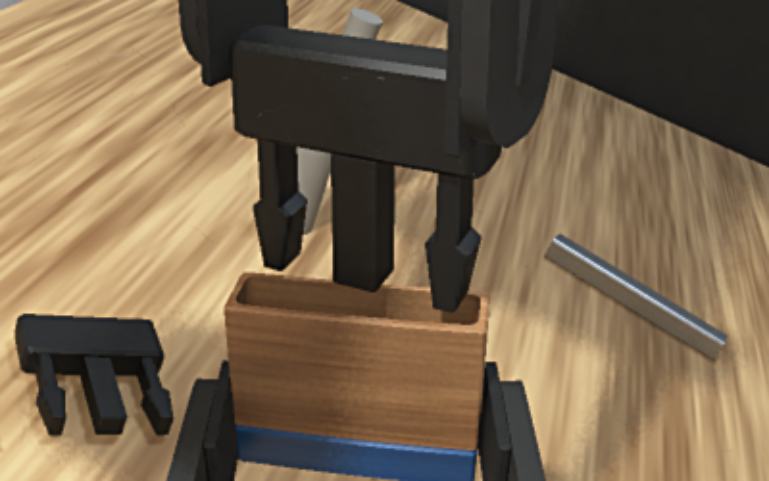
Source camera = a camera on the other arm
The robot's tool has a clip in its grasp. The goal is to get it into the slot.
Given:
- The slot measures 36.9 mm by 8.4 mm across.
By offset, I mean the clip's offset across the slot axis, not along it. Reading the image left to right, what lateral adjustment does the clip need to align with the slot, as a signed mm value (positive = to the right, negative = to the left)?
-1 mm

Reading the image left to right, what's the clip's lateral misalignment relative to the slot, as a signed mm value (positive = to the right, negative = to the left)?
+1 mm

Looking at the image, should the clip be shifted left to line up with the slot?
Yes

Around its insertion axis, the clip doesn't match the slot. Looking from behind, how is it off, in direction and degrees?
Clockwise by 15°

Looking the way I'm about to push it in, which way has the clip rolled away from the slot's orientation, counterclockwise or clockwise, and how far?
Clockwise, 15°.

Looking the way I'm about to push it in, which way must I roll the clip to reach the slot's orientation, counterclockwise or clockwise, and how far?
Counterclockwise, 15°.

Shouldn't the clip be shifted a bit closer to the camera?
Yes

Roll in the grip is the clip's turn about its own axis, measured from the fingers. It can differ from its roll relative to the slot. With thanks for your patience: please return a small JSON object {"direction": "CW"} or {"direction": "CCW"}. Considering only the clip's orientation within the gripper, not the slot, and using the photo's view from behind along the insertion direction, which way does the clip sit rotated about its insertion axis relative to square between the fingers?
{"direction": "CCW"}

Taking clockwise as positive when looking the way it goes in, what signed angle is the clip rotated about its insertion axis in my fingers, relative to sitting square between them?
-12°
